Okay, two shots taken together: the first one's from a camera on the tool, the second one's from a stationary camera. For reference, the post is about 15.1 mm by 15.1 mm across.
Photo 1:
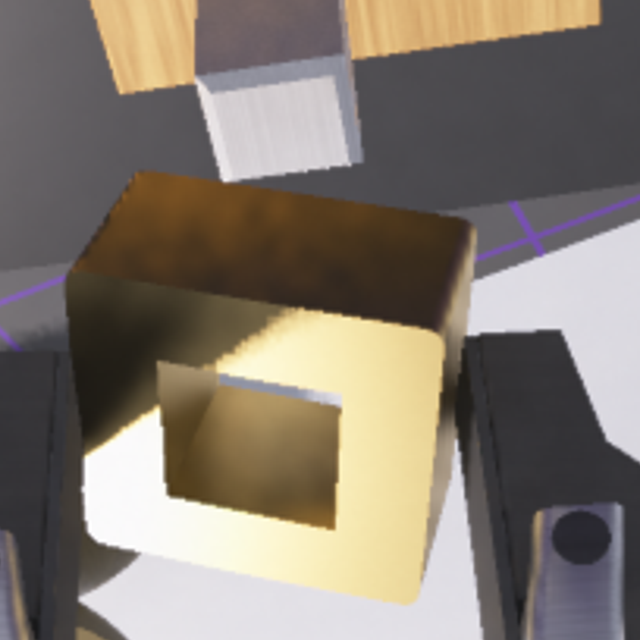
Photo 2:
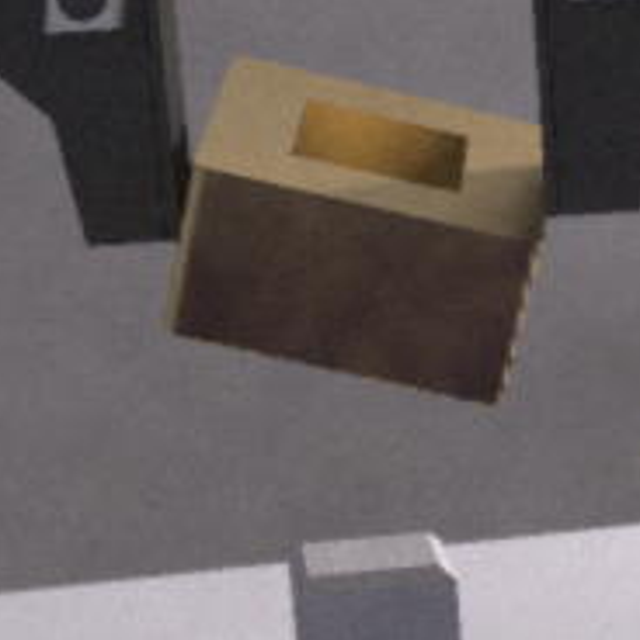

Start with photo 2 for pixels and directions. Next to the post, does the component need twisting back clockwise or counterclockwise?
counterclockwise
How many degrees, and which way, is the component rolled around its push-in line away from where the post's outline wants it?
8° clockwise.
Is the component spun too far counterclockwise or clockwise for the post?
Clockwise
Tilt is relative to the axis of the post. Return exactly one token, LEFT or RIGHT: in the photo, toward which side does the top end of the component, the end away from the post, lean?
RIGHT
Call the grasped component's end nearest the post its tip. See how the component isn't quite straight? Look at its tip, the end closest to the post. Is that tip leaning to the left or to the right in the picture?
Left
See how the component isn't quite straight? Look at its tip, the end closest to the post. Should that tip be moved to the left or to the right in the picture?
Right
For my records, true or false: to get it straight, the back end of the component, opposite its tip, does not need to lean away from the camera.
False
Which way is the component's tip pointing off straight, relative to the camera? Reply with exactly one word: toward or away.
away
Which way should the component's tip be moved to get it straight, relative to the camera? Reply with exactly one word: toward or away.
toward
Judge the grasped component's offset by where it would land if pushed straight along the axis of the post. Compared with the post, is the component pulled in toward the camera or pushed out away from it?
Pushed out
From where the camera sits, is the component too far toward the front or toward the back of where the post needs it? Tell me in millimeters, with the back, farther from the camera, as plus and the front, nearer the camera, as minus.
+4.3 mm
